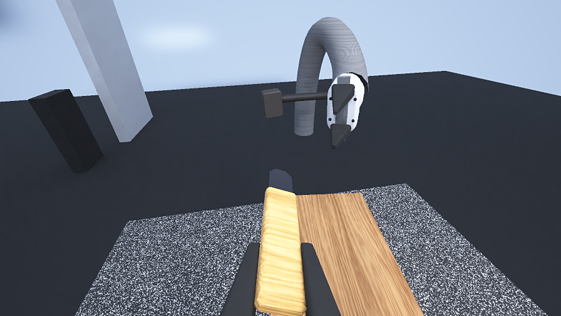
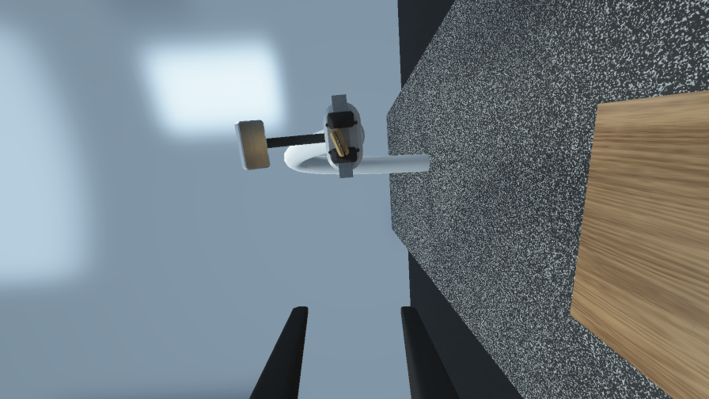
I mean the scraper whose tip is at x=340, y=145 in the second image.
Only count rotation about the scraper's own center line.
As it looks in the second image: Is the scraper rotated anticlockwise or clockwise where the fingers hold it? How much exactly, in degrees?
18° anticlockwise
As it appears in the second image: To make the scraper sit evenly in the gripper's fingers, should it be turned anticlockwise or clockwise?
clockwise
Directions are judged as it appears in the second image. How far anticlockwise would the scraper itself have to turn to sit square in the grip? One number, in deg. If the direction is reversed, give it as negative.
-18
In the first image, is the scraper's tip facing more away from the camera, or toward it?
away
